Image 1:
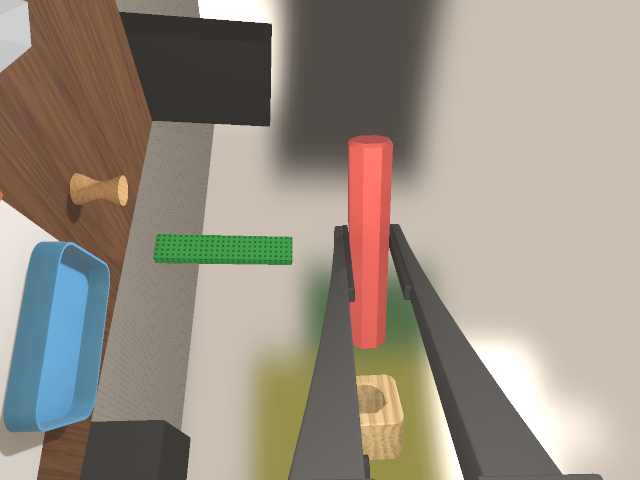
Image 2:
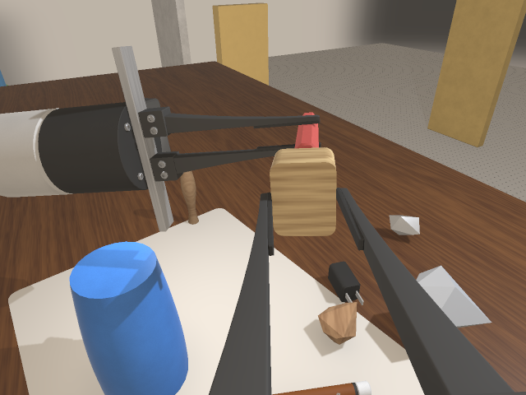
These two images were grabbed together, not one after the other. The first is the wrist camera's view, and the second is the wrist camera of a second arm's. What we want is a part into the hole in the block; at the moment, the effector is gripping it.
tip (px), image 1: (366, 339)
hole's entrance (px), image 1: (366, 397)
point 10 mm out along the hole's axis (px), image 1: (366, 378)
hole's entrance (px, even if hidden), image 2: (305, 176)
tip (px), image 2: (306, 155)
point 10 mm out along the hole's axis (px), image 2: (305, 168)
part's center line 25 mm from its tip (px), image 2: (307, 141)
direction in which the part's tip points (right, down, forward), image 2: [-0.13, 0.43, -0.89]
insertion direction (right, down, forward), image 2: [-0.13, 0.42, -0.90]
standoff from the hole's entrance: 29.9 mm
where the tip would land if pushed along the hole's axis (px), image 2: (305, 175)
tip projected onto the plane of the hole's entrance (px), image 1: (366, 397)
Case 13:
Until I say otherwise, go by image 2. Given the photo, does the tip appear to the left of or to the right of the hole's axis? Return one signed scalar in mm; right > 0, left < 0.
-0.1
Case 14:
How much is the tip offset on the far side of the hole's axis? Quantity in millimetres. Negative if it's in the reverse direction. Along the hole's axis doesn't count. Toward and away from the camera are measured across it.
0.0
